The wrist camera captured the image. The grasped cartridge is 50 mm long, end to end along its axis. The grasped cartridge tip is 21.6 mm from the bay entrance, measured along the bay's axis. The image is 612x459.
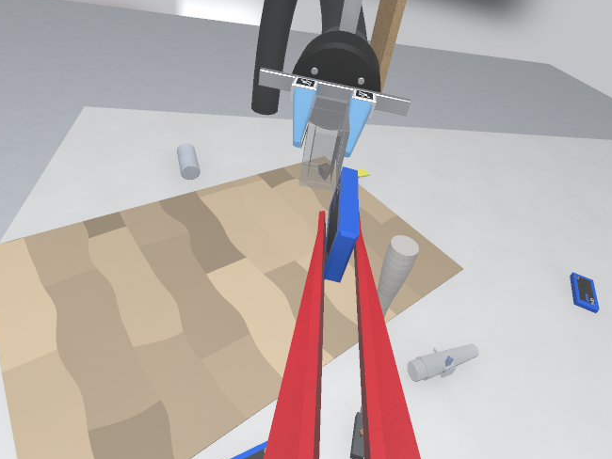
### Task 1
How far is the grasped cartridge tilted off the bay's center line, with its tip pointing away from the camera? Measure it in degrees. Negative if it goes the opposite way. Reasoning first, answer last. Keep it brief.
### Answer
If it were straight, the grasped cartridge would be seen about 34° from end-on
It's seen about 30° from end-on
Its rear end leans 34 - 30 = 4° towards the camera, so its tip points away from the camera
Final answer: 4

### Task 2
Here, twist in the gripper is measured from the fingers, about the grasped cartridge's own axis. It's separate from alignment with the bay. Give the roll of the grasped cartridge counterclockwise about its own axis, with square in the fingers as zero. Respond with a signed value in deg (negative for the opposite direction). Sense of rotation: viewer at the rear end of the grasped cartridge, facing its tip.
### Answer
-17

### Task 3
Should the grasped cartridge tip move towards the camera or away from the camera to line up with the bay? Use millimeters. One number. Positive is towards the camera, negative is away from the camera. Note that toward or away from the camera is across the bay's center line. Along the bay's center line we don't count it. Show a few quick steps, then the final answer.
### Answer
Tip at (343, 188), bay at (323, 159)
Gap along the axis ≈ 21.6 mm
Pushed straight in, it lands at (342, 164)
Its miss has a component of 4.5 px away from the camera
Scale that way ≈ 1.69 px/mm
Offset = 4.5 / 1.69 = 2.7 mm
Final answer: 2.7

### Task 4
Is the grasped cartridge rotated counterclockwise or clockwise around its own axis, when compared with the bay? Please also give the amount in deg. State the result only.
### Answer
Clockwise, 5°

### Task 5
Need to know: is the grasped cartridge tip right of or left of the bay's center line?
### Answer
Right

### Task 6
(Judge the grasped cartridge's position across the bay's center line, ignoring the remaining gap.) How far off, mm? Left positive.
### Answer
-9.8 mm
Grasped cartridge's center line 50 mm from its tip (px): (339, 259)
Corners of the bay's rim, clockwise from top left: (315, 132), (340, 137), (330, 184), (306, 181)
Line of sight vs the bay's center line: 30°
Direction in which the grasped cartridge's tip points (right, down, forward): [0.04, -0.48, 0.88]
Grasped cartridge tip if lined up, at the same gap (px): (321, 183)
